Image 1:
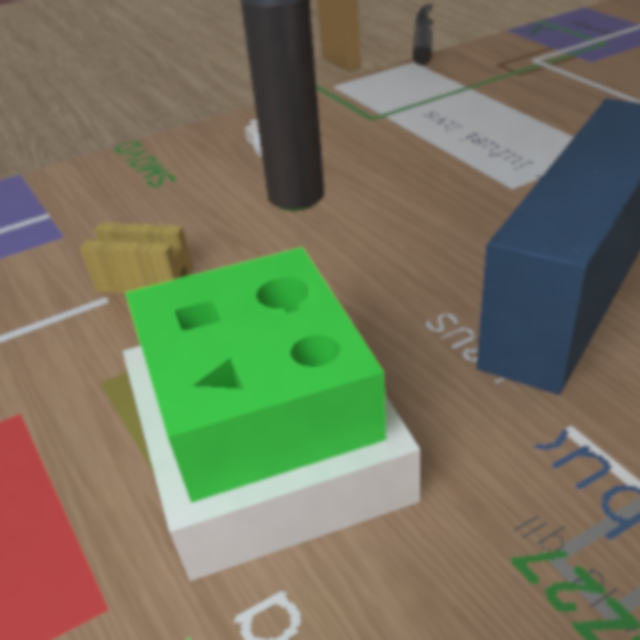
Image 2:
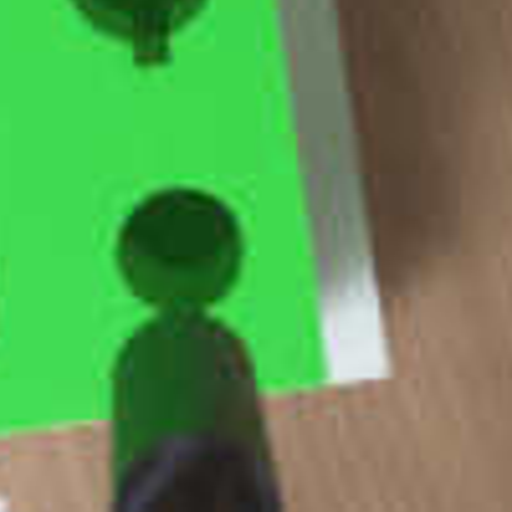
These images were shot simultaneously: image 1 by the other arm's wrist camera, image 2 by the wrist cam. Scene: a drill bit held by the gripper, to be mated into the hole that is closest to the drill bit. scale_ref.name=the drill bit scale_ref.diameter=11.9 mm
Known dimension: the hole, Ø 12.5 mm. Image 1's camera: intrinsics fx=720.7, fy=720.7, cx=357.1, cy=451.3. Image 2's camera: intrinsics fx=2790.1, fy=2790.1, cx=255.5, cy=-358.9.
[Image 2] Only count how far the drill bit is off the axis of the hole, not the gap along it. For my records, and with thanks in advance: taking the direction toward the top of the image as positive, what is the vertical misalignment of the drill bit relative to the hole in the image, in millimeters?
-1.4 mm
